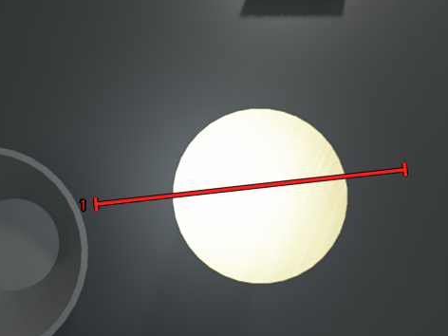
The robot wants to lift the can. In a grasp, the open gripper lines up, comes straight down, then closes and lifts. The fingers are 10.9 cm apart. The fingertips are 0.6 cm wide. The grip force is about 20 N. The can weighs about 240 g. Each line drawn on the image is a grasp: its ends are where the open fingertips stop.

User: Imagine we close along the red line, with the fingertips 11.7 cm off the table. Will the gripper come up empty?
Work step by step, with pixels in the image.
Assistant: Open fingertips: (95, 204) and (405, 169)
Way in: clear.
The fingers overlap it by 1.7 cm from their tips.
Width at the pads: 5.2 cm
Once gripped, the pads press on it head-on.
Weight: about 240 g
Center of mass: (242, 191), 0.3 cm horizontally from the middle of where it's gripped
The pads can hold that.
Answer: No
